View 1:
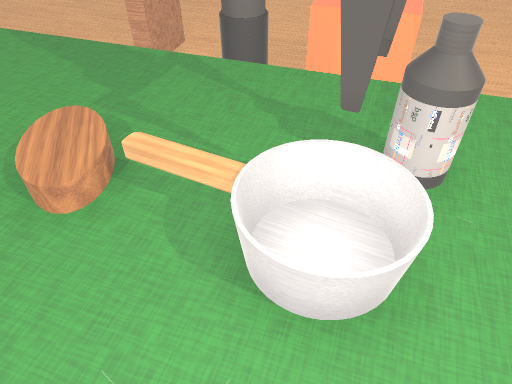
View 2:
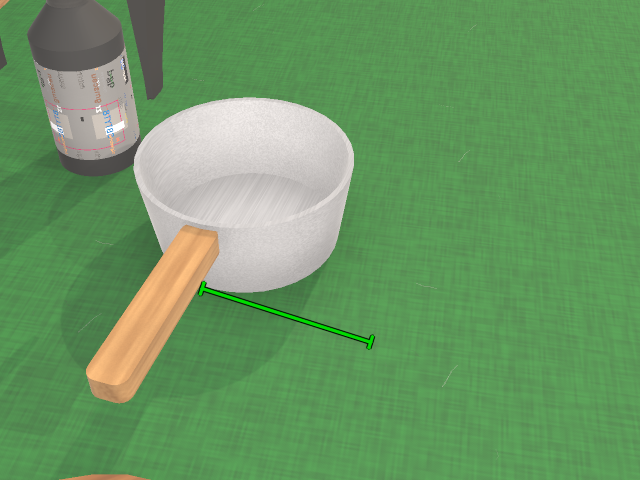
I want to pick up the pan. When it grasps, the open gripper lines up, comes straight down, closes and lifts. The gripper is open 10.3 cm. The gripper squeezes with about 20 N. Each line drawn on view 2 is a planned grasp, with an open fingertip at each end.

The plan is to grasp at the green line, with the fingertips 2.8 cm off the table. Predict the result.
A finger hits the pan on the way in.
